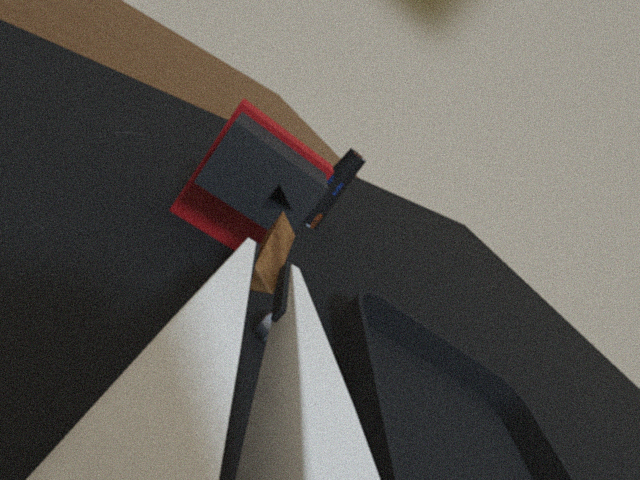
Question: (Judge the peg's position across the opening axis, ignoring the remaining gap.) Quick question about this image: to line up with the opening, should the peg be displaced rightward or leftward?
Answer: It should be displaced leftward.
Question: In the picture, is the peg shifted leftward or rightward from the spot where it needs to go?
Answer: It's shifted rightward.
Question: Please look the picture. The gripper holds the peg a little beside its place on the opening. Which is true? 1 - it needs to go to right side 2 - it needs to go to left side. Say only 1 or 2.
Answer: 2
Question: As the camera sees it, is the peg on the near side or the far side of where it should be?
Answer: the far side
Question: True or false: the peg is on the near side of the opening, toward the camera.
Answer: False
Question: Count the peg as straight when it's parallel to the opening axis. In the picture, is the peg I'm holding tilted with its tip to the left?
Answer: No
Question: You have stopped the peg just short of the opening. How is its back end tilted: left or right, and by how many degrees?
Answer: Left, 9°
